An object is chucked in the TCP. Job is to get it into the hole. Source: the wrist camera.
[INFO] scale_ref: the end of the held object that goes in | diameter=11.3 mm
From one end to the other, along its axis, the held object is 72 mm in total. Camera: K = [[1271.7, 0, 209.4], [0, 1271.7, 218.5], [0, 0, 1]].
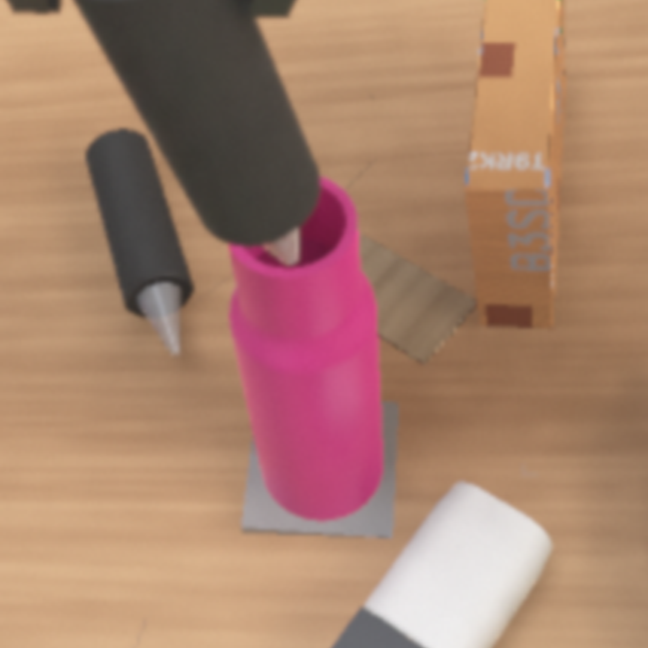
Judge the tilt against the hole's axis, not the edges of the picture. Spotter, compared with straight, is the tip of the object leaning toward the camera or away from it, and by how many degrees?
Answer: Away from the camera, 3.0°
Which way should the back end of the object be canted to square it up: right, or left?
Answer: It should be canted right.
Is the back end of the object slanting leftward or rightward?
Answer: It slants leftward.
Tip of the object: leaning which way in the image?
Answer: Right
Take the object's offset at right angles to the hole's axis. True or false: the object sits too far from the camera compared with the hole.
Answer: False
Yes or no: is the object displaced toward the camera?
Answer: Yes
